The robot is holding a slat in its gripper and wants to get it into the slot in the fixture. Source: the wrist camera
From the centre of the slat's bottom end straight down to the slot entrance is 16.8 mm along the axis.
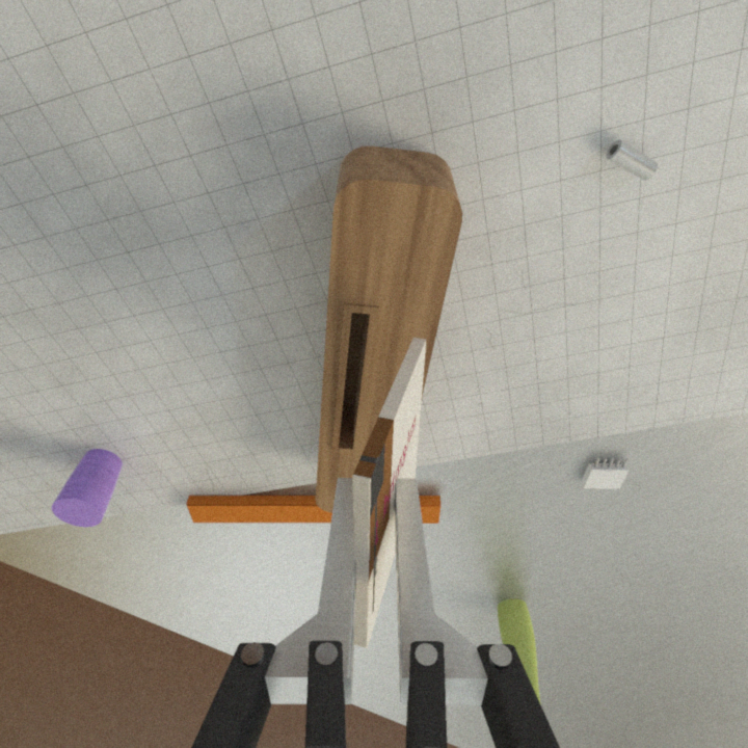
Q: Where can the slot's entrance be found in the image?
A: (352, 388)
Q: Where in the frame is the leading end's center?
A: (413, 420)
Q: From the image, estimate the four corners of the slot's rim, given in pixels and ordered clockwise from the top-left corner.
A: (351, 312), (369, 314), (353, 449), (338, 448)
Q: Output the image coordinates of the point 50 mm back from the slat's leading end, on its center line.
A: (375, 530)
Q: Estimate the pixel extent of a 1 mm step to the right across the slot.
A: 2.7
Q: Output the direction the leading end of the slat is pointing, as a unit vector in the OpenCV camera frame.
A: [0.27, -0.52, 0.81]
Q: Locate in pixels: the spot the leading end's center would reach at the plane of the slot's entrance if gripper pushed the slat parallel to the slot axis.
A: (411, 387)
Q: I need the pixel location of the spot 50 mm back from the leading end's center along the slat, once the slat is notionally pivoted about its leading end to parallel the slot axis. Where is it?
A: (422, 551)
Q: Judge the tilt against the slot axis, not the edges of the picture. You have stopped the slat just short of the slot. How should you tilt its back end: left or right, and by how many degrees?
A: Right, 15°
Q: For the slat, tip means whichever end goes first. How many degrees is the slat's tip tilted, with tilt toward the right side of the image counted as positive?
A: 15°
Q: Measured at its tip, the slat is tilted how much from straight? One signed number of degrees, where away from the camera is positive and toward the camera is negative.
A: +8°
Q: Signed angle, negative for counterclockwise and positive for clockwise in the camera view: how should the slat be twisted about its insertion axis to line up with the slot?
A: 6°
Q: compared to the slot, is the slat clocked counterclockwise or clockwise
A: counterclockwise
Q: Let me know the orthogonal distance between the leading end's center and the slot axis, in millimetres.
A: 21.8 mm
